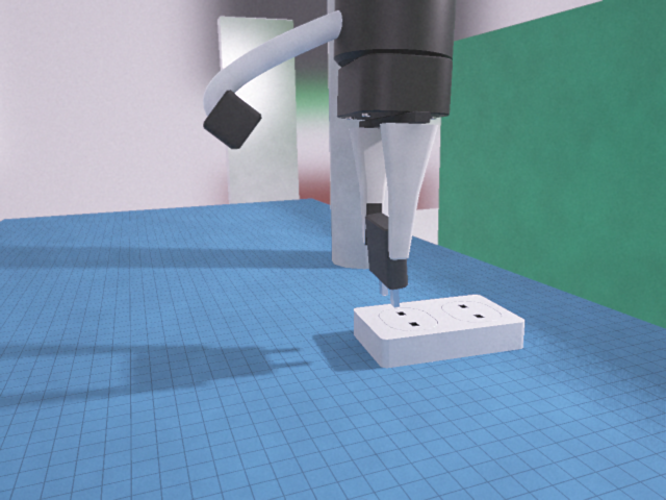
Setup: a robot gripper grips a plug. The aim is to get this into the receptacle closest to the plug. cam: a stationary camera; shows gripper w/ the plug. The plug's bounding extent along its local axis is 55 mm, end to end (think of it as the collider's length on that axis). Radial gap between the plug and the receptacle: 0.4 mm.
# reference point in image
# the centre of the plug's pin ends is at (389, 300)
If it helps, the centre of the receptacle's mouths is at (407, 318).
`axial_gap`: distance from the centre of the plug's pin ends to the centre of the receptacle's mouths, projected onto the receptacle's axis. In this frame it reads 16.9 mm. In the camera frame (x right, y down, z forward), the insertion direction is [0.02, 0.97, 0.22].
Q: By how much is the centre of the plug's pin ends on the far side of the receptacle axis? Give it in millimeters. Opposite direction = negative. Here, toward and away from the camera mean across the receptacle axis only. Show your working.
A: Tip at (389, 300), receptacle at (407, 318)
Gap along the axis ≈ 16.9 mm
Pushed straight in, it lands at (389, 324)
Its miss has a component of 5.8 px towards the camera
Scale that way ≈ 0.52 px/mm
Offset = 5.8 / 0.52 = 11.2 mm
So: -11.2
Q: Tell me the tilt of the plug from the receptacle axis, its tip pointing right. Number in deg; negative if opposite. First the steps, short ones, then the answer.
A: Tip at (389, 300)
50 mm back along its center line: (384, 227)
If it were straight, that would be at (389, 226)
The difference has a component of 5.3 px left
At about 1.57 px/mm, that's 5.3 / 1.57 = 3.4 mm
Its top leans asin(3.4 / 50) = 4° that way, so its tip points right
So: +4
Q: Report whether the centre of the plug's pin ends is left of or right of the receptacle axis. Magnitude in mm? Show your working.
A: Tip at (389, 300), receptacle at (407, 318)
Gap along the axis ≈ 16.9 mm
Pushed straight in, it lands at (389, 324)
Its miss has a component of 18.1 px left
Scale that way ≈ 1.48 px/mm
Offset = 18.1 / 1.48 = 12.2 mm
So: Left, 12.2 mm
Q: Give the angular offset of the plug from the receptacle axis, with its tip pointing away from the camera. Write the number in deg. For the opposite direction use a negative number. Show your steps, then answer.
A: If it were straight, the plug would be seen about 72° from end-on
It's seen about 67° from end-on
Its top leans 72 - 67 = 5° towards the camera, so its tip points away from the camera
So: +5
